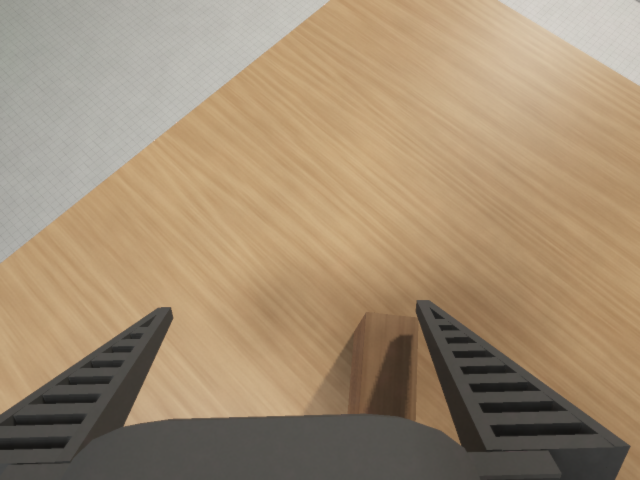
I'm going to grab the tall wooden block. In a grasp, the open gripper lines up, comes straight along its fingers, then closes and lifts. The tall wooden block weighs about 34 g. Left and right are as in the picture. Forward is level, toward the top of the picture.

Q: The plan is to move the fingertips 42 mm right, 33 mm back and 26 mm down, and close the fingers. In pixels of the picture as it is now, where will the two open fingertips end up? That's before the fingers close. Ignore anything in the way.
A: (291, 407) and (514, 401)

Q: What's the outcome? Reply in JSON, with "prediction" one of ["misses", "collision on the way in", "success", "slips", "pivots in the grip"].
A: {"prediction": "success"}

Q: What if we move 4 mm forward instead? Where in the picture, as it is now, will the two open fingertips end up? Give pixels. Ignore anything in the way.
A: (173, 302) and (415, 295)

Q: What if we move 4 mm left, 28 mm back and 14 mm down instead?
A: (166, 394) and (403, 388)

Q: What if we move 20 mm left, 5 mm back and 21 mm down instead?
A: (140, 333) and (355, 327)

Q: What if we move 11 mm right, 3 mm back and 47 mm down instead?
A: (230, 335) and (418, 330)
